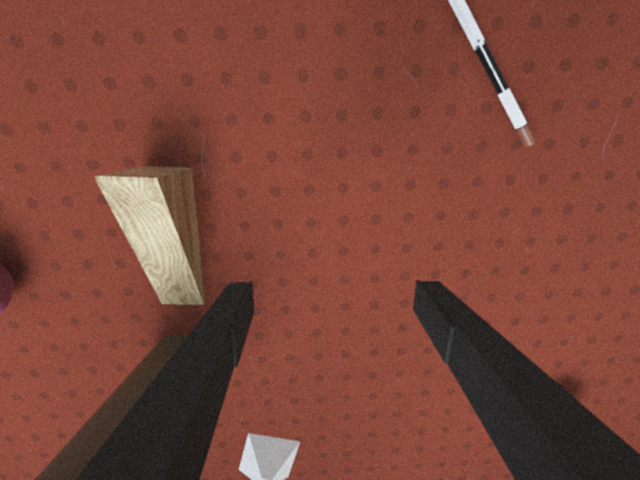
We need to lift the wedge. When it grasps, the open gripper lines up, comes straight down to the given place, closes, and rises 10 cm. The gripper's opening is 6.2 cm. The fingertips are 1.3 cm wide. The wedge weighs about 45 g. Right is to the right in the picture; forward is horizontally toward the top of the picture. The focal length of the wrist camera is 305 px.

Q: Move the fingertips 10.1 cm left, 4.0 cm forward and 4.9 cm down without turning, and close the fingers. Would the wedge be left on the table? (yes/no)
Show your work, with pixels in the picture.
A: Open fingertips: (53, 175) and (184, 175)
Their height above the table: 5.0 cm
Way in: clear.
Between the pads: nothing. They close 0.2 cm short of it.
Answer: yes

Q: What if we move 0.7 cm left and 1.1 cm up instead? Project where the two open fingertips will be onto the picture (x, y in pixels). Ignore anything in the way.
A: (229, 311) and (405, 310)

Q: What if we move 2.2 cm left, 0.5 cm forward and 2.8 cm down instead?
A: (214, 256) and (348, 255)
